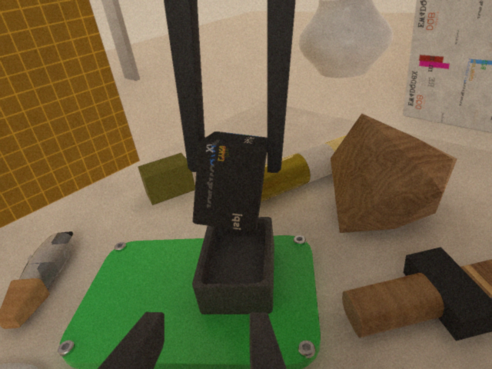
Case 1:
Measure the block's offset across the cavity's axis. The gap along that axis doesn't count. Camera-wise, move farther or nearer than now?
Nearer
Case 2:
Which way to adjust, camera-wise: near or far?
Near.
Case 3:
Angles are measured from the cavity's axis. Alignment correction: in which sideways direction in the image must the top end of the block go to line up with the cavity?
Left
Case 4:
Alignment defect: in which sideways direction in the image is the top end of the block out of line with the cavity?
Right
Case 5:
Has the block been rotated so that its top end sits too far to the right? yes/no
yes
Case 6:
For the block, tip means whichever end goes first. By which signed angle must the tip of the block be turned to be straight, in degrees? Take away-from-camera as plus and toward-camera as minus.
+16°
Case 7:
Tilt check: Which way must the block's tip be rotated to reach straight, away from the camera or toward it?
The tip must be rotated 16° away from the camera.
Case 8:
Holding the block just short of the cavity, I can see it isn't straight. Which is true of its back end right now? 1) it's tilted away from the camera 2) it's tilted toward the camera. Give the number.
1
